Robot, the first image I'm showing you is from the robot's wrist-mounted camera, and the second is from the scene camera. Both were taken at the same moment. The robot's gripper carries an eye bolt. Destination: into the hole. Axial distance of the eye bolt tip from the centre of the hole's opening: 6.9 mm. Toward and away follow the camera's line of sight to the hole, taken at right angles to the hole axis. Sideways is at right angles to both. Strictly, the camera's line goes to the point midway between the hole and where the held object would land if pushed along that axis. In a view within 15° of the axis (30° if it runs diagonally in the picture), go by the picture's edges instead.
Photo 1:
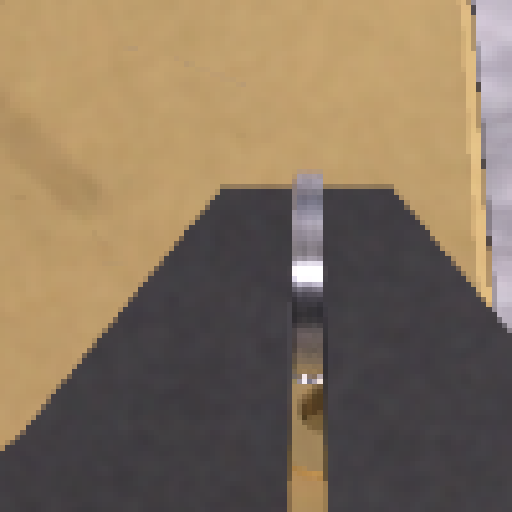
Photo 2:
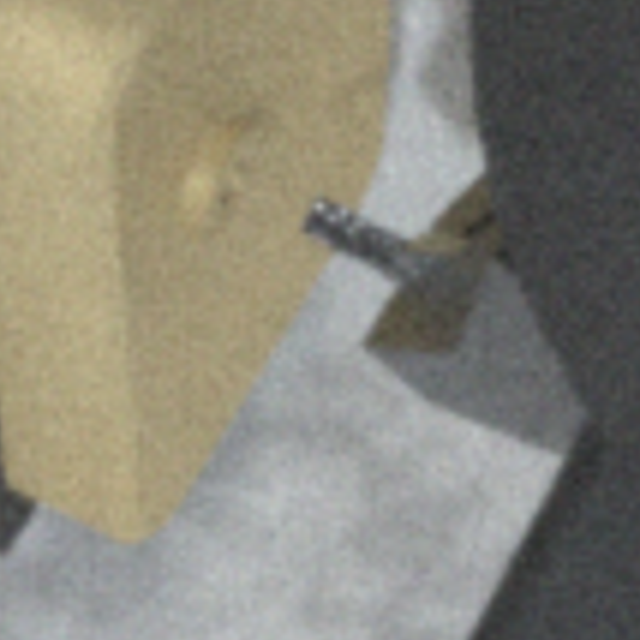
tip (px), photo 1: (306, 363)
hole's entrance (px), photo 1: (323, 407)
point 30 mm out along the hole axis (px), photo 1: (326, 273)
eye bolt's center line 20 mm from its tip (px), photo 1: (307, 250)
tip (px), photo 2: (310, 212)
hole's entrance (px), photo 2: (232, 185)
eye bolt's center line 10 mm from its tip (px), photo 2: (410, 265)
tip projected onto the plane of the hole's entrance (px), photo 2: (241, 180)
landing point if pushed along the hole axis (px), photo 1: (306, 390)

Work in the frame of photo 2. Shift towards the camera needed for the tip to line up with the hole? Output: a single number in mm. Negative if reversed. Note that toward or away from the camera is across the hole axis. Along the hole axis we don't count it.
2.0

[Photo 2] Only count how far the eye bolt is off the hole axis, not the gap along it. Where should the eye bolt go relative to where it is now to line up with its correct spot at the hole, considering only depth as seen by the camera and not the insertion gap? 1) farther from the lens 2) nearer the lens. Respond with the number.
2

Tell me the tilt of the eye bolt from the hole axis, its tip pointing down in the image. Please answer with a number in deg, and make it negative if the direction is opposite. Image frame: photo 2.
-2

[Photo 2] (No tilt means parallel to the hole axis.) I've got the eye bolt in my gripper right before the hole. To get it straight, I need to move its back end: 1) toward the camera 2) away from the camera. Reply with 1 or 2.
1

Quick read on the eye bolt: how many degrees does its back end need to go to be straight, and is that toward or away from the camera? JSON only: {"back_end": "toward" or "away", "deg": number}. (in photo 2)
{"back_end": "toward", "deg": 4}
